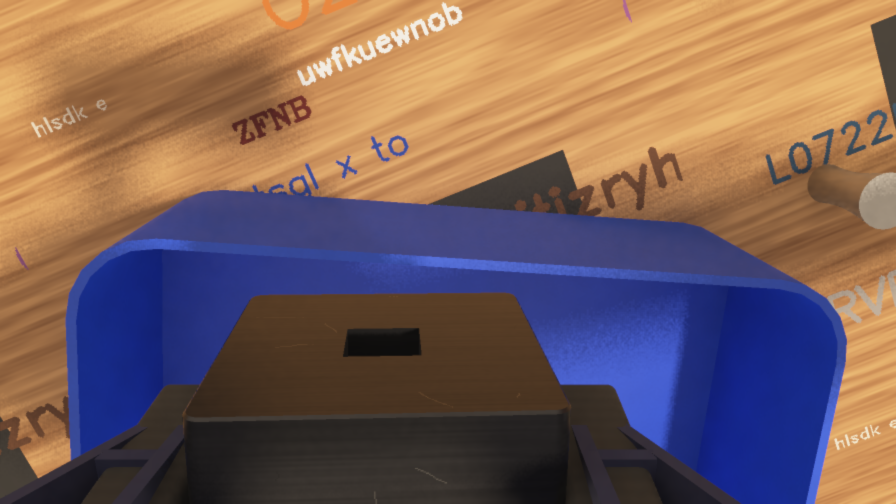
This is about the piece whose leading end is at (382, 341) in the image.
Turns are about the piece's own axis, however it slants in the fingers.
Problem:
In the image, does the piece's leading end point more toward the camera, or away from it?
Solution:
toward

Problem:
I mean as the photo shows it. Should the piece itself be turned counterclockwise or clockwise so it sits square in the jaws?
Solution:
clockwise
